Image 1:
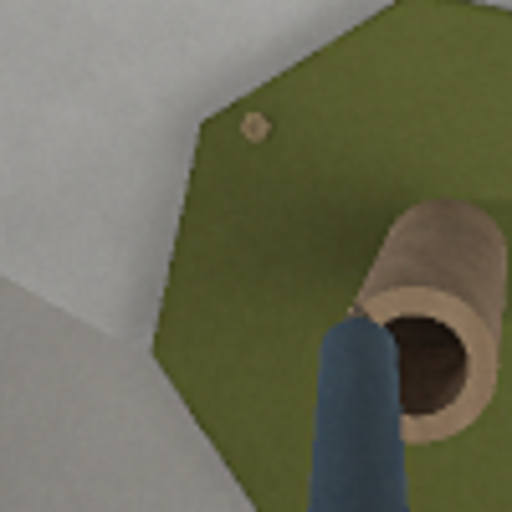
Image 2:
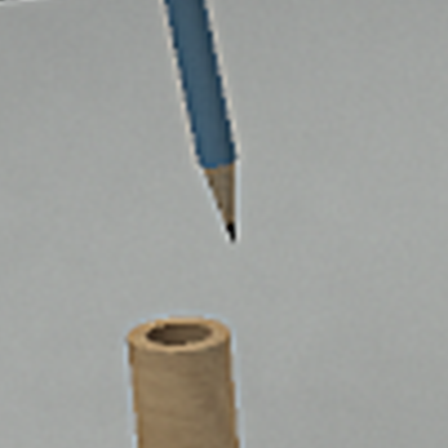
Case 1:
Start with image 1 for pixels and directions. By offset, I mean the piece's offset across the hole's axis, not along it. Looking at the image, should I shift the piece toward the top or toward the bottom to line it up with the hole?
Shift it toward the bottom of the image.

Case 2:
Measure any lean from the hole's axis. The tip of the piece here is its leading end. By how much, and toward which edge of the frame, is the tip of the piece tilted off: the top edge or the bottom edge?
4° toward the top edge

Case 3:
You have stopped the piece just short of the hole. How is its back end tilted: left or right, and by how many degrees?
Right, 6°

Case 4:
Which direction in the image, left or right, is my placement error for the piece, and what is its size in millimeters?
Left, 4.7 mm

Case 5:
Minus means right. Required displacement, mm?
-4.7 mm

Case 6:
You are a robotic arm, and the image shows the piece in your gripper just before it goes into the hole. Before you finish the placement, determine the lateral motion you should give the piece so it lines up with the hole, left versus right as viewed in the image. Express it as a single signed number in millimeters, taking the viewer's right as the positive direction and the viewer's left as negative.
+4.7 mm
